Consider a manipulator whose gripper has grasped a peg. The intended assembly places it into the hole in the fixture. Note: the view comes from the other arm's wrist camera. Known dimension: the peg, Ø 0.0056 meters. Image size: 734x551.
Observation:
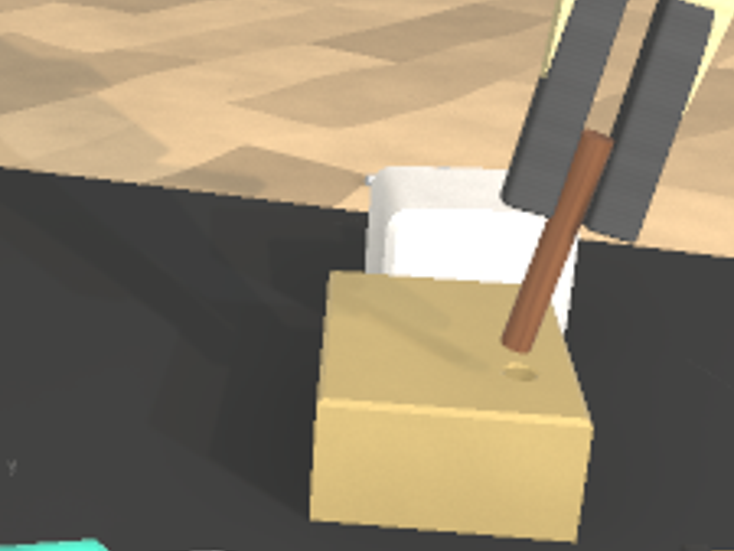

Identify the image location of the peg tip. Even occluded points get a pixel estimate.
[515, 345]
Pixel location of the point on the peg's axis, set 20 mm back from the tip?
[555, 243]
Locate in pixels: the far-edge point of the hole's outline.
[521, 365]
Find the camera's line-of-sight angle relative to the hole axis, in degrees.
65
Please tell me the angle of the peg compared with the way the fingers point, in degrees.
11
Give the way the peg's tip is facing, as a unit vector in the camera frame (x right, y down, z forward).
[-0.25, 0.88, 0.40]
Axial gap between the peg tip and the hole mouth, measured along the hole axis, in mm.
7 mm
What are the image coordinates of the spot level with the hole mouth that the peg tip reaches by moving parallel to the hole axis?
[510, 382]
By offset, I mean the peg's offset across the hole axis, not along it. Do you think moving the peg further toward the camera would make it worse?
Yes
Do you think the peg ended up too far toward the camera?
Yes
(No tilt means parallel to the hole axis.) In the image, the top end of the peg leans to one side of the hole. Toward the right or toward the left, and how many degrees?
Toward the right, 13°
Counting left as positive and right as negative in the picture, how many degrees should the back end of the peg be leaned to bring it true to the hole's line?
13°
